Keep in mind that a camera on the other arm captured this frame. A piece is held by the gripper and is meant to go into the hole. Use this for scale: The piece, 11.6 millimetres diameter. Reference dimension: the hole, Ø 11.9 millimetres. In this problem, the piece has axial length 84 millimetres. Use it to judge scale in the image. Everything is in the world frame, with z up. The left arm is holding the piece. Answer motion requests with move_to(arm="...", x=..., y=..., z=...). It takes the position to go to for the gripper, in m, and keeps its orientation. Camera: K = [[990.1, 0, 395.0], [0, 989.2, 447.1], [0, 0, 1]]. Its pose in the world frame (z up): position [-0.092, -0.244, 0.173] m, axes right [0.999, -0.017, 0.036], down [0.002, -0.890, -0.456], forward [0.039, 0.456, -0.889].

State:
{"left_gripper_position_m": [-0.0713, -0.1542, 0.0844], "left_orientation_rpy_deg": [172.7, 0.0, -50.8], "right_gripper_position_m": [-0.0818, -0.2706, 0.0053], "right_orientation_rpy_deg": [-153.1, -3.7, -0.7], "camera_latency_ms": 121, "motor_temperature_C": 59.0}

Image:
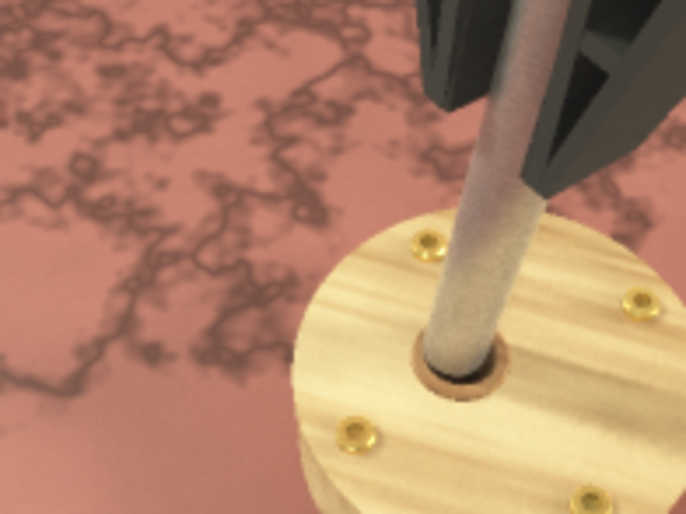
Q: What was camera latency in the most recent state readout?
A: 121 ms
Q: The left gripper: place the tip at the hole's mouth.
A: move_to(arm="left", x=-0.0701, y=-0.1555, z=0.0837)
